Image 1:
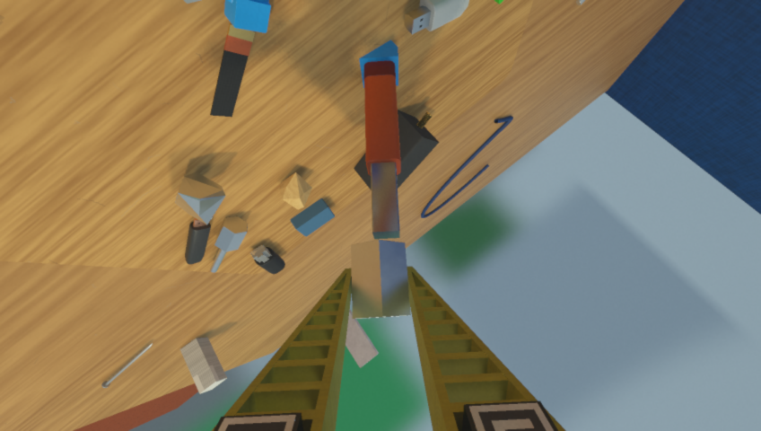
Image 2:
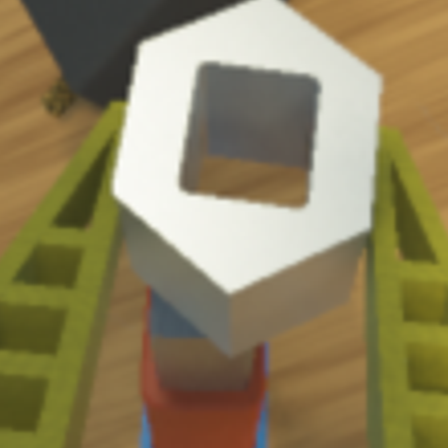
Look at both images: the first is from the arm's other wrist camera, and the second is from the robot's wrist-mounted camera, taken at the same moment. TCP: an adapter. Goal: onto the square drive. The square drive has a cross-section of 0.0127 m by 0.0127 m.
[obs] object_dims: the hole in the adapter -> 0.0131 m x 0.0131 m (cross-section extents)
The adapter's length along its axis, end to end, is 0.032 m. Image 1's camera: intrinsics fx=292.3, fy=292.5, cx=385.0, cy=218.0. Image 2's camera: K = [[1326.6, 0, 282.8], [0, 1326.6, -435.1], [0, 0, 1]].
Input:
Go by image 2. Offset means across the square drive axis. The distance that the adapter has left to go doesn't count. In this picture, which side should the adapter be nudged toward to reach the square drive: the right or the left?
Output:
It should be nudged toward the left.

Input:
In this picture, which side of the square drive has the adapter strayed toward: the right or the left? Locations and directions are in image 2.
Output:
It has strayed toward the right.

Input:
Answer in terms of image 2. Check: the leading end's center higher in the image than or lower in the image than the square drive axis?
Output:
Higher

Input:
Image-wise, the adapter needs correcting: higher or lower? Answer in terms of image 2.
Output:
Lower

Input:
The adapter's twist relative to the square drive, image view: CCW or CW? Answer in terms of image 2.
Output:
CW

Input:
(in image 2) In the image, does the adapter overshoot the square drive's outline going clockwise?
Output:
Yes.
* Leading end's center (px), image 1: (377, 247)
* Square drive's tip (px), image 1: (386, 235)
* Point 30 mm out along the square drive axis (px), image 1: (389, 300)
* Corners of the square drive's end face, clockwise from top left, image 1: (372, 232), (400, 230), (399, 238), (374, 239)
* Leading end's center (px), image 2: (248, 219)
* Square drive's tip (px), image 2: (205, 277)
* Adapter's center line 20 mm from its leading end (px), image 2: (249, 169)
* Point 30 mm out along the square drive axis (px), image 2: (205, 207)
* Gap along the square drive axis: 0.43 cm
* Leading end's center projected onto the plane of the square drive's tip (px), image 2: (247, 229)
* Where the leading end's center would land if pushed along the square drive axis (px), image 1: (377, 238)

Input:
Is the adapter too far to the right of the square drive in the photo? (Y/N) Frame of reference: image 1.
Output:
N

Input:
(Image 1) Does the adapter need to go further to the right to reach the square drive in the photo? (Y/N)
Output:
Y
